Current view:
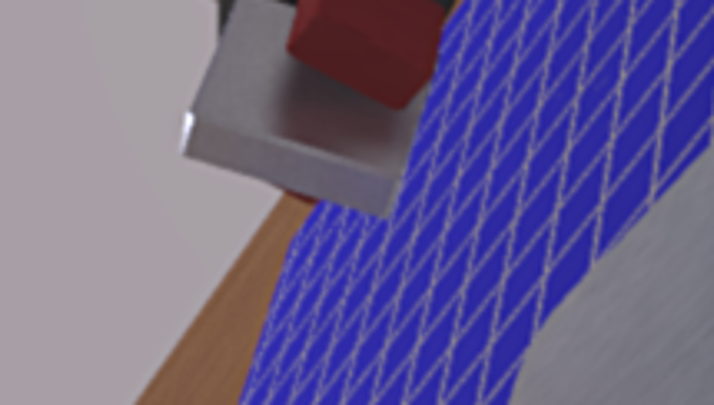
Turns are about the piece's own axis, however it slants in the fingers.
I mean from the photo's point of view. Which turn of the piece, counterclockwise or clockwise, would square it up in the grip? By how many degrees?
clockwise, 18°
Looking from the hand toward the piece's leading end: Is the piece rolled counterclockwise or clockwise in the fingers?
clockwise
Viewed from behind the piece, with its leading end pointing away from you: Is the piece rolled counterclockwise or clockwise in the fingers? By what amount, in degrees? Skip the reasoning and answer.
clockwise, 18°
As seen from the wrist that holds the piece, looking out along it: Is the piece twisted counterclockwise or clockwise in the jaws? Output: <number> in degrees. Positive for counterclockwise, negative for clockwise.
-18
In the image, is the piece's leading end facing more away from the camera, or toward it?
toward
